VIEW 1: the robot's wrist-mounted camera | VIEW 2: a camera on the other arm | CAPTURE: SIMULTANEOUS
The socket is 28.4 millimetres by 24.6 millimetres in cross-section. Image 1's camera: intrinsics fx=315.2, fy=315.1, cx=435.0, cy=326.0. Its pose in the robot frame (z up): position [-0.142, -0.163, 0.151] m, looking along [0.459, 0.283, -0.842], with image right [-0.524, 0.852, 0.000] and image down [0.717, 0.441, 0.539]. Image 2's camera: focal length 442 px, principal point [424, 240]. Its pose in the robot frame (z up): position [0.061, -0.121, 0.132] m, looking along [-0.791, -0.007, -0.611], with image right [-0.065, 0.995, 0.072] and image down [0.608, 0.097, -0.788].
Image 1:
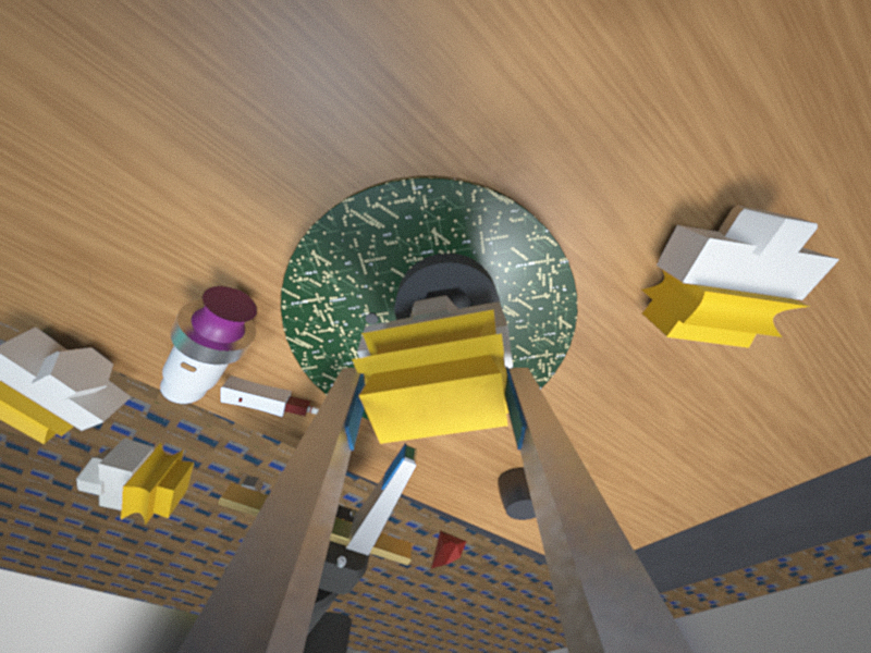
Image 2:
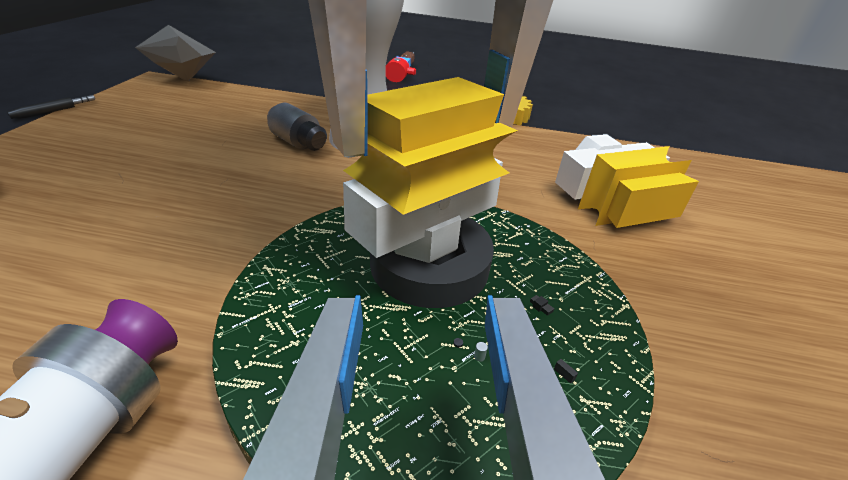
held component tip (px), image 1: [435, 320]
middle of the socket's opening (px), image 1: [447, 313]
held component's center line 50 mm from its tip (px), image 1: [435, 394]
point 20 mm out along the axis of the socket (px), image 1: [449, 337]
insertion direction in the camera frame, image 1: [0.00, -0.54, 0.84]
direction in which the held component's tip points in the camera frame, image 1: [0.00, -0.51, 0.86]
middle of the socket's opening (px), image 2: [432, 241]
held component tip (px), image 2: [423, 241]
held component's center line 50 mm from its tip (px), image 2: [431, 118]
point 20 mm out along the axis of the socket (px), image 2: [436, 199]
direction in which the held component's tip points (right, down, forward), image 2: [-0.05, 0.81, 0.59]
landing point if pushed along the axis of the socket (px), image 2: [422, 247]
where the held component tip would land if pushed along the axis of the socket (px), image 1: [435, 317]
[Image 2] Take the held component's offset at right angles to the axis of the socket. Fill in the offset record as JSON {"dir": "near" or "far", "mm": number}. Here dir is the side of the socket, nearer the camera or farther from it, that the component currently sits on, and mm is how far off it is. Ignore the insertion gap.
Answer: {"dir": "near", "mm": 5}
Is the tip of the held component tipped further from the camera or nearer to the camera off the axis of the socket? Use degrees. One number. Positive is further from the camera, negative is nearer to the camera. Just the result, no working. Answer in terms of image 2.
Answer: -2
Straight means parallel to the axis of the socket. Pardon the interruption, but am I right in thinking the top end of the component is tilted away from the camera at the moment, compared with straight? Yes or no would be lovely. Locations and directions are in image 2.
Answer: Yes
